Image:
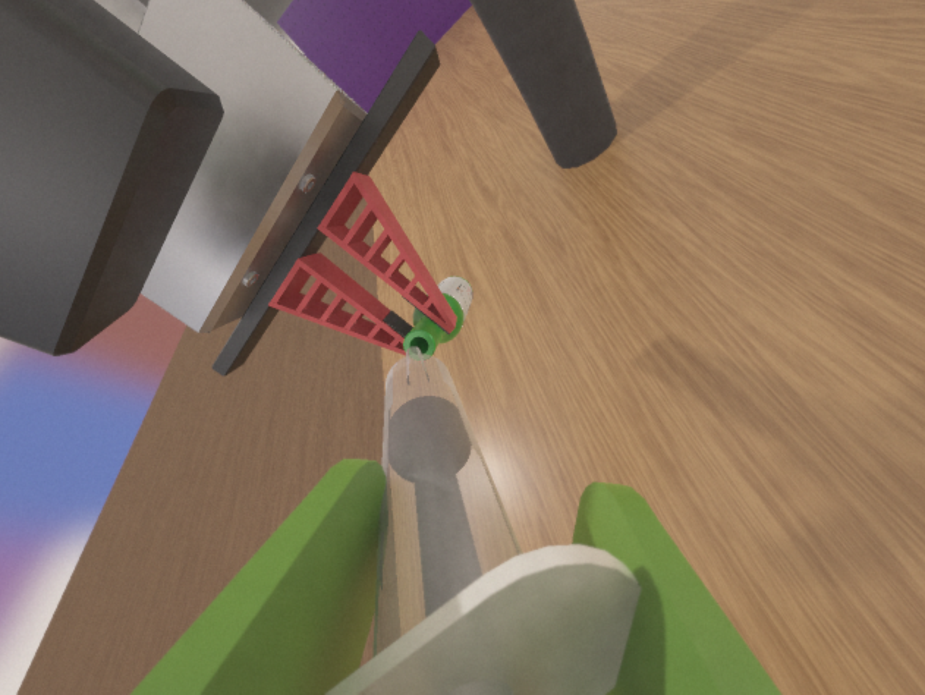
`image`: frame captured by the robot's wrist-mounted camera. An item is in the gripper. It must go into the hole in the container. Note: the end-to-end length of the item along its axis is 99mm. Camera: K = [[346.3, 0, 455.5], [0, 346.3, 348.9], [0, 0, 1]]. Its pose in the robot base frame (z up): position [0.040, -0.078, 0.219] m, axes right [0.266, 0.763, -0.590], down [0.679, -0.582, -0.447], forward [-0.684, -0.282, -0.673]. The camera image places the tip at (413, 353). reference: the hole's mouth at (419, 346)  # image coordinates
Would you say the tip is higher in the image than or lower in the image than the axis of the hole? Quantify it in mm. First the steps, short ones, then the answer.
Tip at (413, 353), hole at (419, 346)
Gap along the axis ≈ 3.7 mm
Pushed straight in, it lands at (416, 349)
Its miss has a component of 3.6 px toward the bottom of the picture
Scale that way ≈ 3.05 px/mm
Offset = 3.6 / 3.05 = 1.2 mm
So: lower, 1.2 mm
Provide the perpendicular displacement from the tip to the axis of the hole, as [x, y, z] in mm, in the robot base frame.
[-0.2, 1.5, 0.3]
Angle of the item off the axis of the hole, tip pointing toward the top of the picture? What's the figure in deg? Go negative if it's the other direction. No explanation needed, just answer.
0
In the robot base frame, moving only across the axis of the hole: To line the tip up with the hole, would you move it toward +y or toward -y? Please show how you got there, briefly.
Move to the right ≈ 1.0 mm, along [0.36, 0.77, -0.53]
Move toward the bottom of the picture ≈ -1.2 mm, along [0.43, -0.64, -0.64]
y: 1.0 × 0.77 + -1.2 × -0.64 = 1.5 mm
So: +y
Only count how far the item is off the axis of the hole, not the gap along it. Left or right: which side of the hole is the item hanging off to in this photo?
left
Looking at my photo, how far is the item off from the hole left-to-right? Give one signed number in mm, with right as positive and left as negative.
-1.0 mm
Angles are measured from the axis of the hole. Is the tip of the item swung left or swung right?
It's swung left.
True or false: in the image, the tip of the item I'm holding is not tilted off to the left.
False
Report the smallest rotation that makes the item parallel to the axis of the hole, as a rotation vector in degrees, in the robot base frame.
[7, -10, -10]
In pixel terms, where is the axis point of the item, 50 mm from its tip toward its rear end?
(430, 449)
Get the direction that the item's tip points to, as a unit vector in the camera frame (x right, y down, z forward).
[-0.17, -0.31, 0.93]
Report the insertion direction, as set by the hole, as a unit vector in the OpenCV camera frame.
[0.11, -0.31, 0.94]
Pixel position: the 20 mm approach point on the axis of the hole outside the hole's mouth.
(402, 369)
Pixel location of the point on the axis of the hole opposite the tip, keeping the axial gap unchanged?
(416, 349)
